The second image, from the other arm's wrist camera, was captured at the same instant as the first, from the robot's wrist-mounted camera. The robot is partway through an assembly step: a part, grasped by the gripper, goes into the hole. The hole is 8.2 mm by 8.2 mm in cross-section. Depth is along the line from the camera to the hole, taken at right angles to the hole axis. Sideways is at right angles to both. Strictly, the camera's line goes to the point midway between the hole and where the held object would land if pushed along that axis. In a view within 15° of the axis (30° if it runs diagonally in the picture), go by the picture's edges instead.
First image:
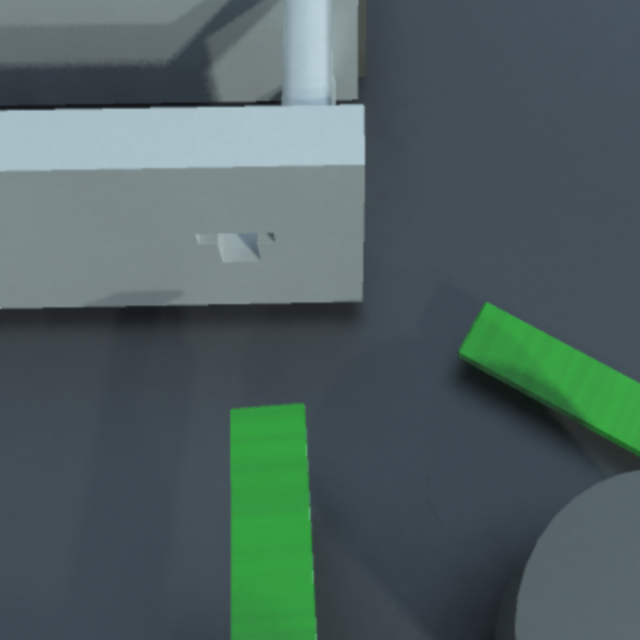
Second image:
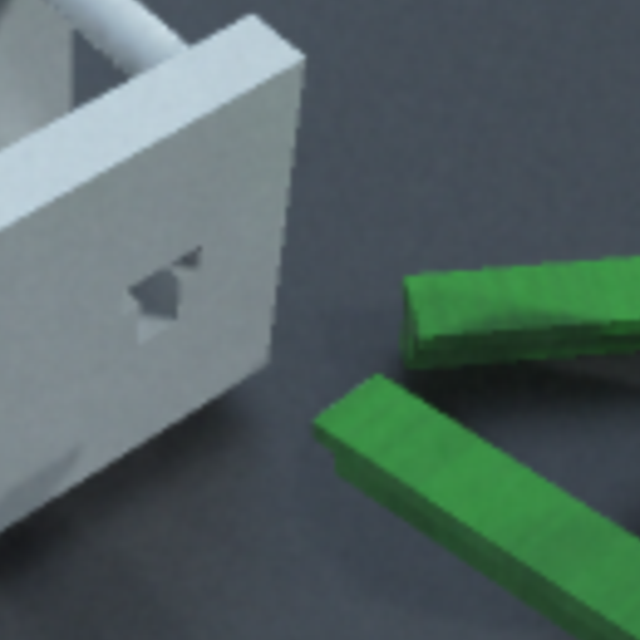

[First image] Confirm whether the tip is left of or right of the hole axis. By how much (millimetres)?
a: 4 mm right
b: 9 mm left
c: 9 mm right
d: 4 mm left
a

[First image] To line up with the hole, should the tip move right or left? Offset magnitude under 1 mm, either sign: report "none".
left

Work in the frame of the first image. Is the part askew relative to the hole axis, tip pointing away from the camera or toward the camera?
away

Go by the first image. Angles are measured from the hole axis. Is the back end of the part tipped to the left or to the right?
right

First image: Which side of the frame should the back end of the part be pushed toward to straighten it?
Left
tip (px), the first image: (270, 419)
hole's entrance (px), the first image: (238, 248)
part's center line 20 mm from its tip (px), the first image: (276, 632)
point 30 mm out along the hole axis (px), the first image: (228, 543)
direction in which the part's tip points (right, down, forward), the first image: [-0.08, -0.79, 0.61]
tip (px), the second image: (344, 428)
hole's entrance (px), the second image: (159, 301)
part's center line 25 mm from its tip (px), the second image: (599, 598)
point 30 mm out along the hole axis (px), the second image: (416, 547)
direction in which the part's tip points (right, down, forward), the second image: [-0.63, -0.42, 0.65]
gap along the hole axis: 18 mm
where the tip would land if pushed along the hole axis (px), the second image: (193, 286)
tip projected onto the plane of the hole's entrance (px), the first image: (273, 249)

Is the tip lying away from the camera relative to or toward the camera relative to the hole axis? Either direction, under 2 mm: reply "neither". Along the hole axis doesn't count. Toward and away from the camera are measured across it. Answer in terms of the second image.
away

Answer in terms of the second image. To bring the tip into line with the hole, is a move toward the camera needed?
yes

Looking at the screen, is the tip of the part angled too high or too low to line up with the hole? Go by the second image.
Too low

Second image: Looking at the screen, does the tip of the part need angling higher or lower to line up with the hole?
Higher
